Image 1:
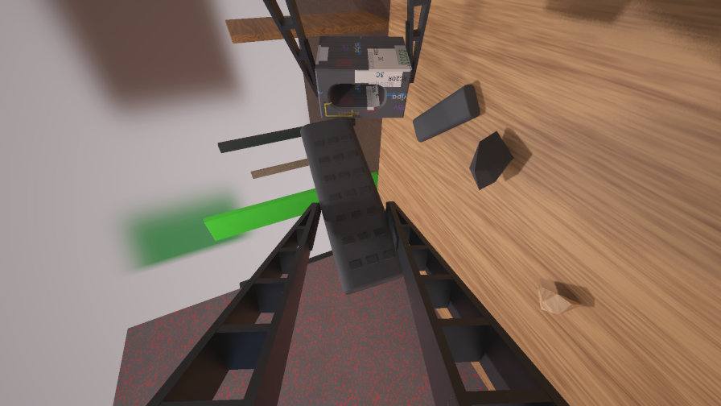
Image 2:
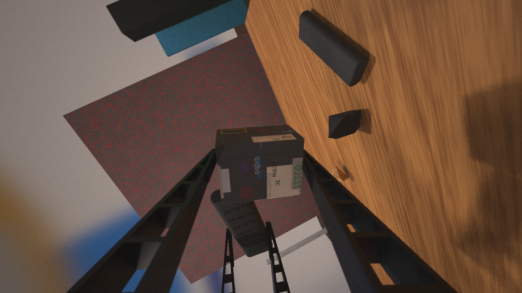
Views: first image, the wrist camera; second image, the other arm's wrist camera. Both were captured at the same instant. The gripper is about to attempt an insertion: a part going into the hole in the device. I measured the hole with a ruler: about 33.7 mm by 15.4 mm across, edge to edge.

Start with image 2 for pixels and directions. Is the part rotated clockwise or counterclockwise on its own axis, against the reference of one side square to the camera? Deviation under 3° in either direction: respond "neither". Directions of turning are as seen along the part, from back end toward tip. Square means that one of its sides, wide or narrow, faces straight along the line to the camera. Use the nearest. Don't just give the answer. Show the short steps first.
Across its tip, its midline runs from (210, 197) to (245, 185)
Square to the camera, that would run from (211, 201) to (244, 182)
So it's rolled about 16° counterclockwise
Answer: counterclockwise

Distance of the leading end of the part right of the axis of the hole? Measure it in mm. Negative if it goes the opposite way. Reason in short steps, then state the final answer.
Tip at (228, 191), hole at (253, 187)
Gap along the axis ≈ 10.8 mm
Pushed straight in, it lands at (227, 180)
Its miss has a component of 26.1 px left
Scale that way ≈ 1.27 px/mm
Offset = 26.1 / 1.27 = 20.6 mm
Answer: -20.6

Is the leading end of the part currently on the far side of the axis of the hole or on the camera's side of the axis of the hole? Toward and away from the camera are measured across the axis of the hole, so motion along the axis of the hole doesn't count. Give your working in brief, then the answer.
Image 2: tip at (228, 191), hole at (253, 187)
Image 1: tip at (326, 127), hole at (357, 97)
Let g be the gap along the axis, d the offset away from image 2's camera, and s the offset to the right in image 2
s ≈ -20.5 mm
In image 2 it looks 2.4 mm out along the axis: 0.82 g - 0.57 d - 0.05 s = 2.4
In image 1 it looks 17.2 mm out along the axis: 0.53 g + 0.85 d - 0.01 s = 17.2
Solving: g = 10.9 mm, d = 13.2 mm
Answer: far side

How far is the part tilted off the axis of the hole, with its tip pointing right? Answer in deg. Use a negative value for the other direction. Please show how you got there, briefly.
Tip at (228, 191)
50 mm back along its center line: (246, 224)
If it were straight, that would be at (232, 235)
The difference has a component of 14.1 px right
At about 1.05 px/mm, that's 14.1 / 1.05 = 13.4 mm
Its back end leans asin(13.4 / 50) = 16° that way, so its tip points left
Answer: -16

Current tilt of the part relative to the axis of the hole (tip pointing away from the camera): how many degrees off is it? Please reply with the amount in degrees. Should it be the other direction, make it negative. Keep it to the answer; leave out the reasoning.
-11

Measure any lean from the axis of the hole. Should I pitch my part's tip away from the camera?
Yes.
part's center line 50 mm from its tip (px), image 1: (348, 195)
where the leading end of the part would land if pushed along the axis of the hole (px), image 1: (326, 117)

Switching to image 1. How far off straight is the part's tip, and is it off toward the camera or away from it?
9°, toward the camera

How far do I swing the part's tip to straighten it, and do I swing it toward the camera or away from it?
9°, away from the camera

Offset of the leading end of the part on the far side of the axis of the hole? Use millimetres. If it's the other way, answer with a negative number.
15.6

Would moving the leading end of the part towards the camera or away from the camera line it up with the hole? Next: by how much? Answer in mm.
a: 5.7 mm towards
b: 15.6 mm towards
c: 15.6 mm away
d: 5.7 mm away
b
